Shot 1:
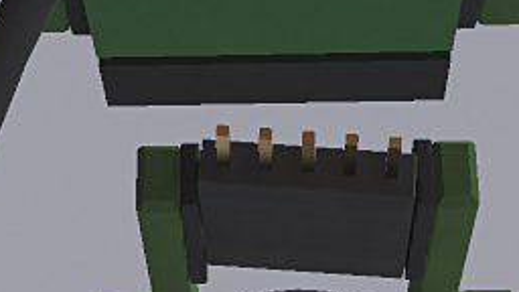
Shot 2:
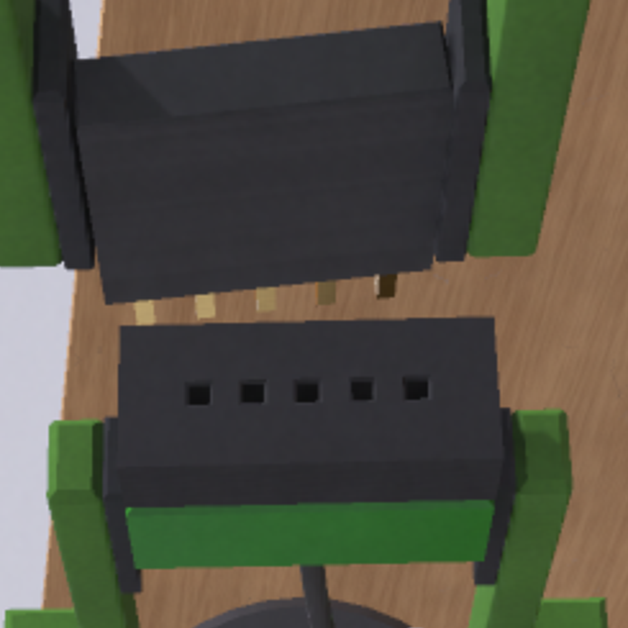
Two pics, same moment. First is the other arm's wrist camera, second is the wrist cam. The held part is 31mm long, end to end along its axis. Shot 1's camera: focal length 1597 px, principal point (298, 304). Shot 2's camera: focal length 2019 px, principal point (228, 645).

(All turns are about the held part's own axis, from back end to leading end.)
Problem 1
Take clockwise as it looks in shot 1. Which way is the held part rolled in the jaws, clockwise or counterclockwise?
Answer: Clockwise

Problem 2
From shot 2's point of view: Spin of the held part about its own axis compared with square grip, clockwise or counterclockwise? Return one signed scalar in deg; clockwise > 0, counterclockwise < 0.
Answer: -6
